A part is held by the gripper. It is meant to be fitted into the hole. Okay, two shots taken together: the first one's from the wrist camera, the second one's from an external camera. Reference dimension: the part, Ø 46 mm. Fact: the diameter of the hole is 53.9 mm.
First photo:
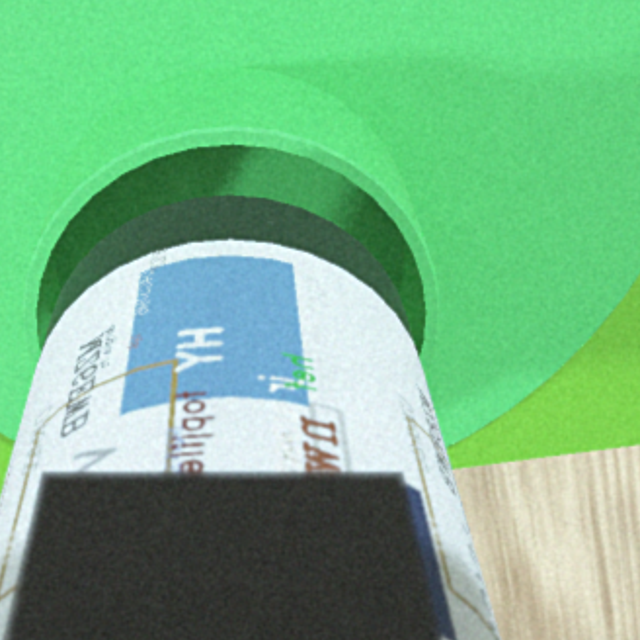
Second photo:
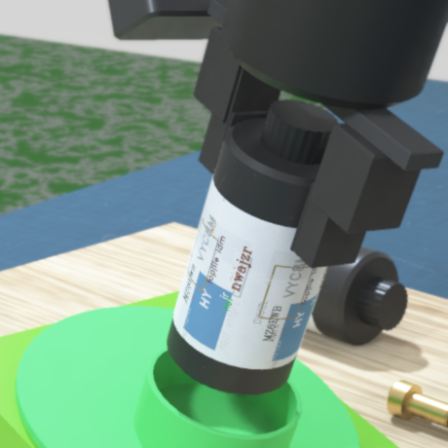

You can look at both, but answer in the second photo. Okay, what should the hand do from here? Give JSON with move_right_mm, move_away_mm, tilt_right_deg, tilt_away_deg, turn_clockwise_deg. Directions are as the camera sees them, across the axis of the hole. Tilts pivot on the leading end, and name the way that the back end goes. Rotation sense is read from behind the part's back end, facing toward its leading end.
{"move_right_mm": 2.3, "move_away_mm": -2.0, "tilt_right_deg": 0, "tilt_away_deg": 0, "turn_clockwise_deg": 0}
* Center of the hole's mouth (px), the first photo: (230, 341)
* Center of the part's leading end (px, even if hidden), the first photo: (228, 364)
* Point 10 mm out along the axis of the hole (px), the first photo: (231, 382)
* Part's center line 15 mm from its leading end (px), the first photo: (229, 435)
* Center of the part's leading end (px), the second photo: (227, 359)
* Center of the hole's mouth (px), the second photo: (225, 386)
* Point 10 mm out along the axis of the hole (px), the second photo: (232, 364)
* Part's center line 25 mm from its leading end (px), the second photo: (245, 302)
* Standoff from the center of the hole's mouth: 10 mm
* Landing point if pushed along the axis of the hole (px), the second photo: (219, 381)
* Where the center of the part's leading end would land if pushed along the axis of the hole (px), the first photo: (228, 322)
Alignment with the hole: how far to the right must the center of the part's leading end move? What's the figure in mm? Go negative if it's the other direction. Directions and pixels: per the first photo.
0
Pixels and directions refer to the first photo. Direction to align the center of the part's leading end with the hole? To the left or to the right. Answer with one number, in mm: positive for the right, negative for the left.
0
